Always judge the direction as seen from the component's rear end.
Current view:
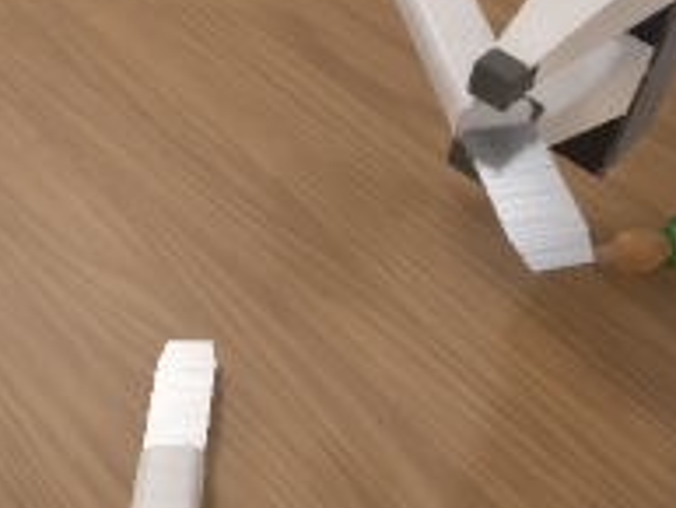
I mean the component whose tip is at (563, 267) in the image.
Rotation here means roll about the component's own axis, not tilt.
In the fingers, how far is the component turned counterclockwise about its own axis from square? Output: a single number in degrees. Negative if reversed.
-6
